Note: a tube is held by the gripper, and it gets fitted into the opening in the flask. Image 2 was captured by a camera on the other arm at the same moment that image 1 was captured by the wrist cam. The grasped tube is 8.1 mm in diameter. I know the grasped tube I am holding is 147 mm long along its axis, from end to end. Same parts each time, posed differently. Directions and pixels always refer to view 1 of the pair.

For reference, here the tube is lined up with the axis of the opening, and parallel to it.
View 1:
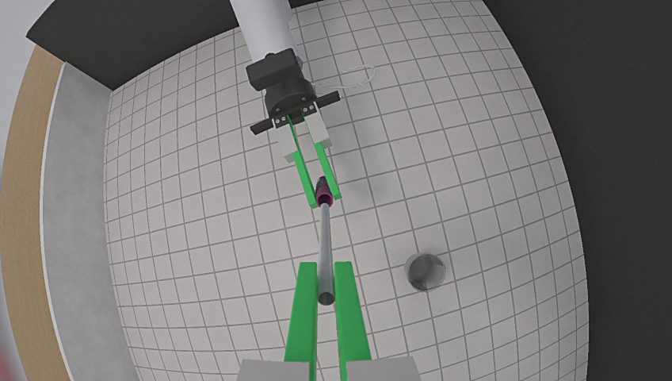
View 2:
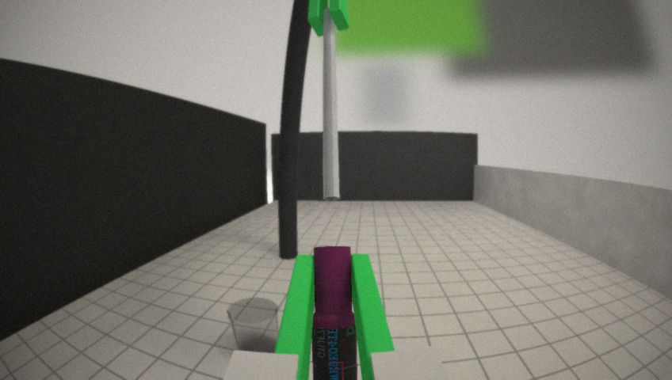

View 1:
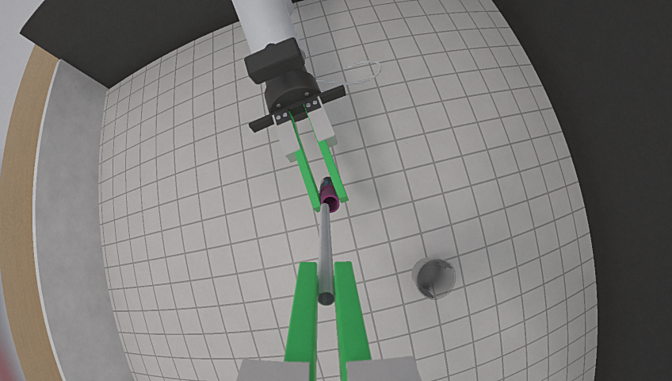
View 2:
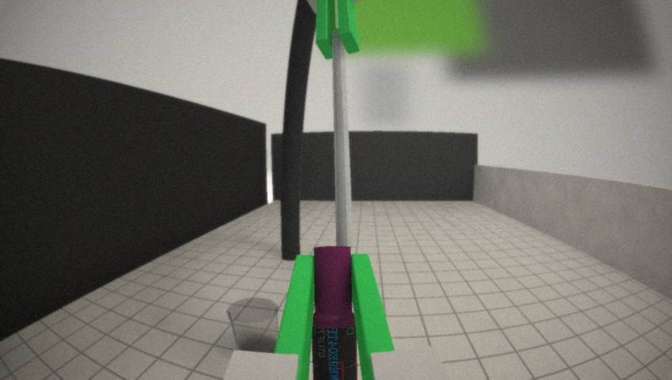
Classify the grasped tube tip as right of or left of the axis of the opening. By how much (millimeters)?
left, 5.3 mm
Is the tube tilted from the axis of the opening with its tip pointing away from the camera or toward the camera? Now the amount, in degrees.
0°
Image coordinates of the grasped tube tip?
(324, 207)
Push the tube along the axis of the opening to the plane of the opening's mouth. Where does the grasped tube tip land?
(324, 207)

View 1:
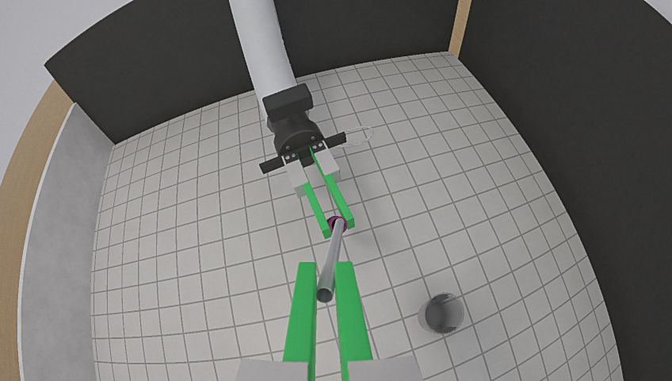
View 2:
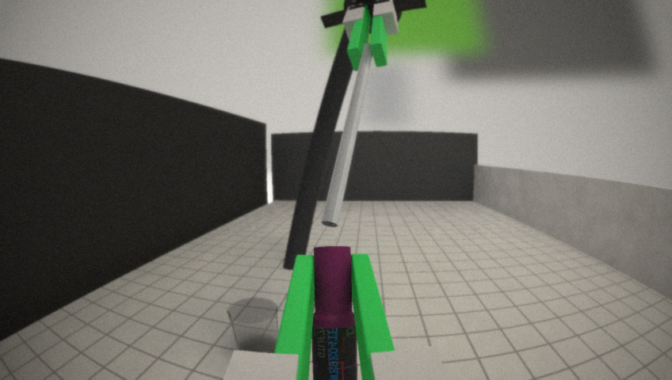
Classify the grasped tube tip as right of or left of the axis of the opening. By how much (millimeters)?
right, 0.1 mm
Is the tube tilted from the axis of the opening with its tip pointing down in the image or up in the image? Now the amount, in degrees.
up, 14°
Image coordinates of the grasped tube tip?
(339, 222)
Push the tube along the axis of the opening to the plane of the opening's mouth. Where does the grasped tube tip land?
(338, 222)
